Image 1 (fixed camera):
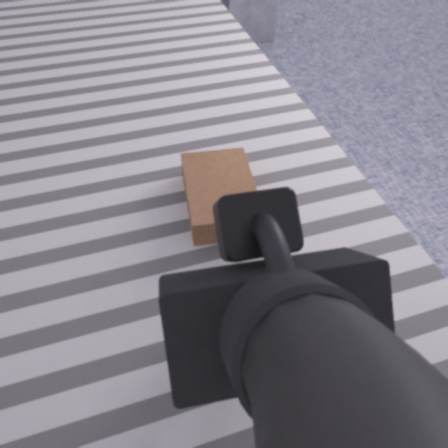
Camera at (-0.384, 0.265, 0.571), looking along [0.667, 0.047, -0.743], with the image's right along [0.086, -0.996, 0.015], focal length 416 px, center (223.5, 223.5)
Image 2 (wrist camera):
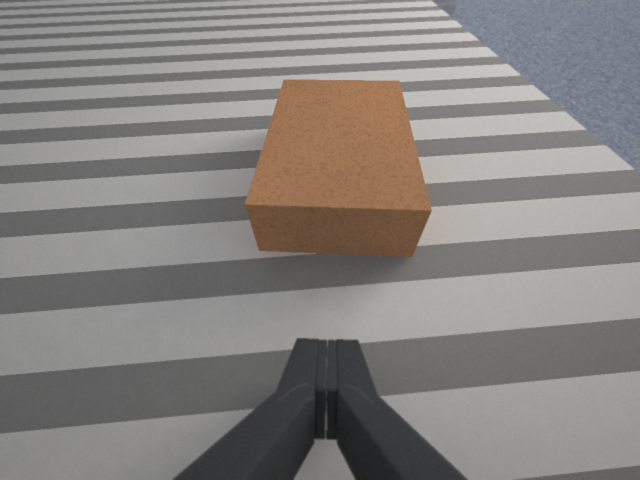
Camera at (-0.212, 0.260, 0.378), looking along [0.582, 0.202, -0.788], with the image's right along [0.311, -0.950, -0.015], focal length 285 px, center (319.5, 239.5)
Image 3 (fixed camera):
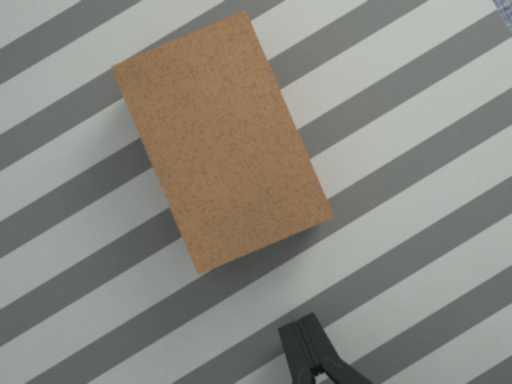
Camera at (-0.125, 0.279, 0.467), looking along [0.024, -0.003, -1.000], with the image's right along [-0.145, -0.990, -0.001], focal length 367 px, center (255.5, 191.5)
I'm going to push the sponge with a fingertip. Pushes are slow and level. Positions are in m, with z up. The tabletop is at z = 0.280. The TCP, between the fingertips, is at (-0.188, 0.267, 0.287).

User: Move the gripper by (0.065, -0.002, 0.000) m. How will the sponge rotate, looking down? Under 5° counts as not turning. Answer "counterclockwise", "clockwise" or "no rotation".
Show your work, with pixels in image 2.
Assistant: The push goes from (327, 359) to (376, 213).
In image 2, it goes mostly up.
The center of mass is at (338, 154). Projected to the push's height, it's at (337, 166).
The push's line passes right of the center of mass.
Pushing up, right of the center of mass, turns it counterclockwise.
Answer: counterclockwise
